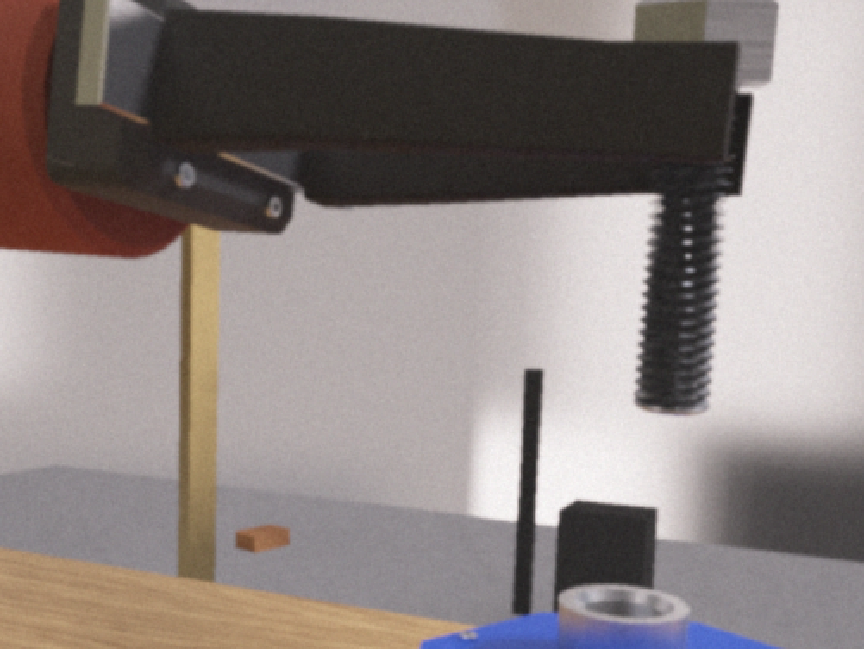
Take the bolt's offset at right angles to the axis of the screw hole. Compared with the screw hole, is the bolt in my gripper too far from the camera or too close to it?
It's too far from the camera.
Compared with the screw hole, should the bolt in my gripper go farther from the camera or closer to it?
It should go closer to the camera.
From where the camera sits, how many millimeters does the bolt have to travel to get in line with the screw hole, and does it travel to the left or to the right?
7.0 mm, to the left
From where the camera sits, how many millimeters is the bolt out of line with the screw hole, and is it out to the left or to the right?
7.0 mm, to the right
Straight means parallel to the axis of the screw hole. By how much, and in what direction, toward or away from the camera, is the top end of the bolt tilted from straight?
10° toward the camera
